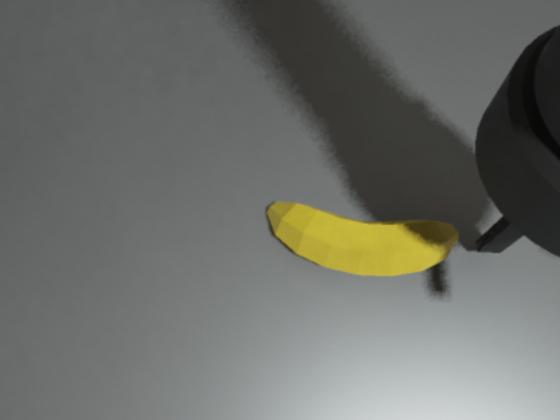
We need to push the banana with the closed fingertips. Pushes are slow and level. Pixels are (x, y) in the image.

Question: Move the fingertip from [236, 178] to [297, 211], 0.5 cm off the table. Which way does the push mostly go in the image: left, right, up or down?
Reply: right

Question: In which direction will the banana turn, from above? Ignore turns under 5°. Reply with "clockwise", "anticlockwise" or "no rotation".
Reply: no rotation
